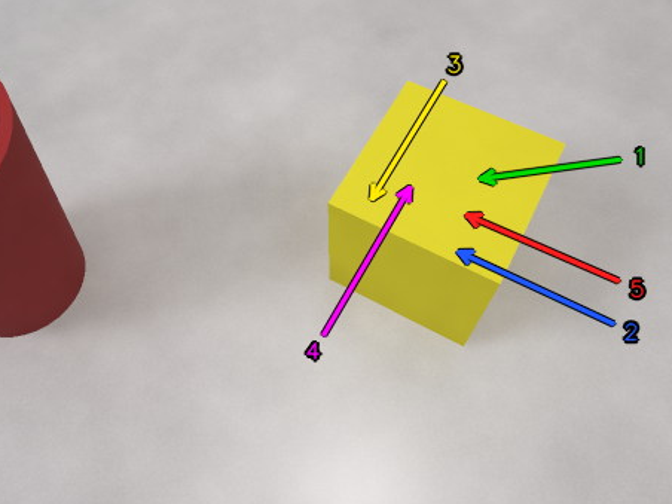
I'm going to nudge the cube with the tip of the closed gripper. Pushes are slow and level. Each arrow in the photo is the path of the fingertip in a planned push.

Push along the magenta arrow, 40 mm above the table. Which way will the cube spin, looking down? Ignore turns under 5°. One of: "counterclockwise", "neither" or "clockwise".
clockwise
